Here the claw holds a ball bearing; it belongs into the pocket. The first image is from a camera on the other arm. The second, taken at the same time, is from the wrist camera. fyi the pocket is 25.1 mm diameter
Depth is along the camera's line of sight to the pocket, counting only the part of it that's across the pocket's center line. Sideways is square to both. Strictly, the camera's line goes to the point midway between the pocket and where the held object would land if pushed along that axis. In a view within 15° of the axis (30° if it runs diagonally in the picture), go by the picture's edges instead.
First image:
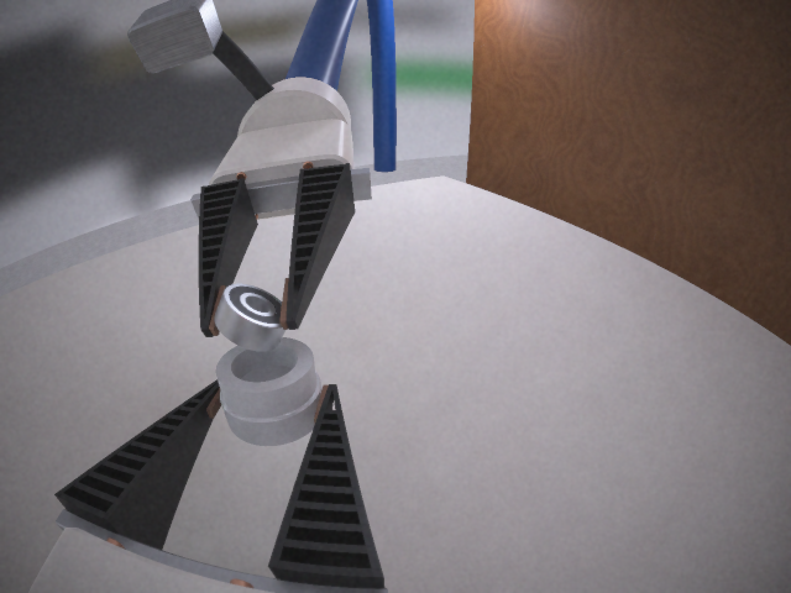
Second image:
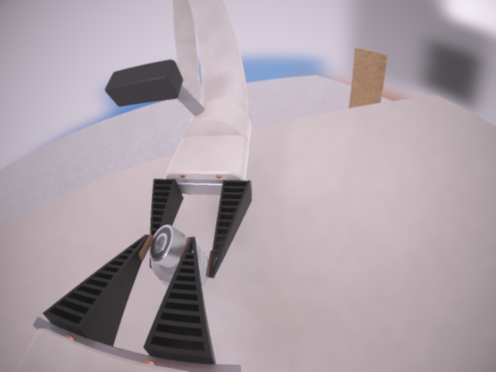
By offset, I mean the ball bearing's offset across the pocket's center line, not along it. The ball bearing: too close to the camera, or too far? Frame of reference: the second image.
Too close
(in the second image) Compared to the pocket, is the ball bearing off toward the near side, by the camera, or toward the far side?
Toward the near side, 2.5 mm.
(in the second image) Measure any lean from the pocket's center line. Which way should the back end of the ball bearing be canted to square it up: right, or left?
It should be canted right.
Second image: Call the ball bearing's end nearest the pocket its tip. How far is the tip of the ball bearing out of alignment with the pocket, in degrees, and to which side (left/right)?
23 degrees, right
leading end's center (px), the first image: x=247, y=327
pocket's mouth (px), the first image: x=264, y=361
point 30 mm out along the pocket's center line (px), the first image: x=249, y=284
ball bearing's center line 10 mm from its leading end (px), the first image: x=258, y=304
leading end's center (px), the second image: x=172, y=249
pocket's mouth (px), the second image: x=175, y=257
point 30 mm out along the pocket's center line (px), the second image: x=158, y=236
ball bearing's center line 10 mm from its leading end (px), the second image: x=160, y=242
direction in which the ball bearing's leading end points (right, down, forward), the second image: [0.57, 0.53, 0.63]
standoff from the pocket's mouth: 14.0 mm
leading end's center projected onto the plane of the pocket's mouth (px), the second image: x=179, y=258
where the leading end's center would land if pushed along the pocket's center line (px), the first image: x=254, y=361
